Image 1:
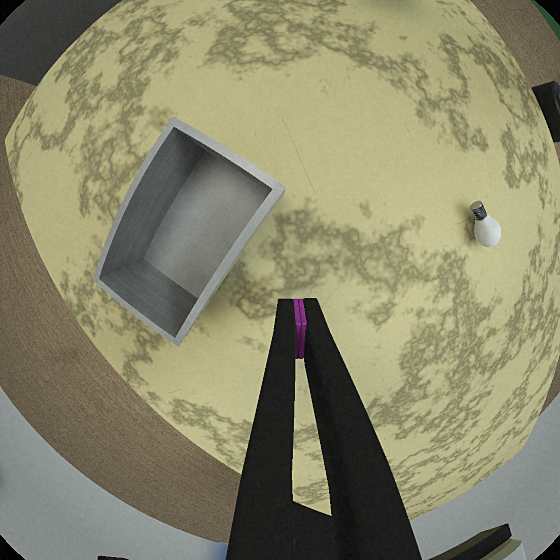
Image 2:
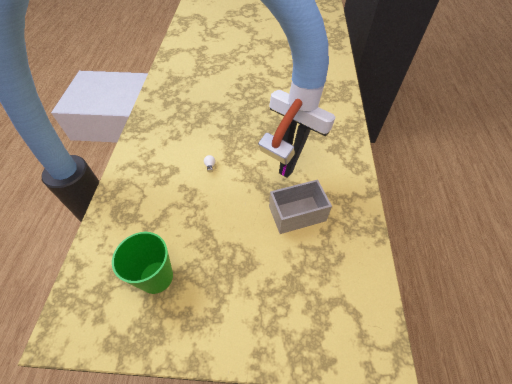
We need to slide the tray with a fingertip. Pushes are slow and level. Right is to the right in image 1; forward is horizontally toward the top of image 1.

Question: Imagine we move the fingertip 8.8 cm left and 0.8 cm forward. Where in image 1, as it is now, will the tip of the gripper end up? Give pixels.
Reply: [145, 300]

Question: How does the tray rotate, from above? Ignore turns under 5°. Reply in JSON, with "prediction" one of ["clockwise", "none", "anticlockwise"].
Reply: {"prediction": "clockwise"}

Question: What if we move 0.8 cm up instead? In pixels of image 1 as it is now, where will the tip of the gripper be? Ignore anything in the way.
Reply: [298, 323]

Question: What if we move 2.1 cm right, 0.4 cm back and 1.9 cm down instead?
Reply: [327, 308]

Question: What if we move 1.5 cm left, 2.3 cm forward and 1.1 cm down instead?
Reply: [269, 268]

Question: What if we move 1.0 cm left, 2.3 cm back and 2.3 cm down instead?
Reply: [277, 332]
